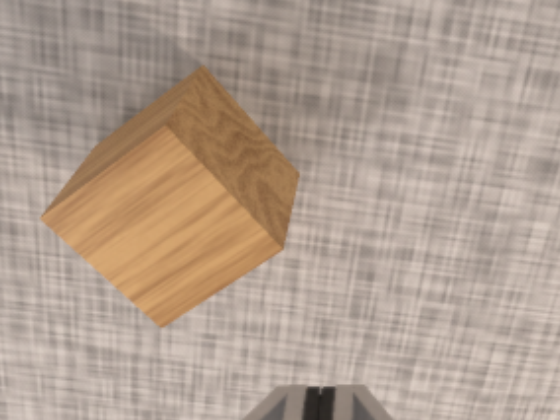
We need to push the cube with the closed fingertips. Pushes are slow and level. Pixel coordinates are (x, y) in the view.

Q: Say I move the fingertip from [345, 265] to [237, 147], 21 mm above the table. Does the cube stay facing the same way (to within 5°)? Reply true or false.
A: false
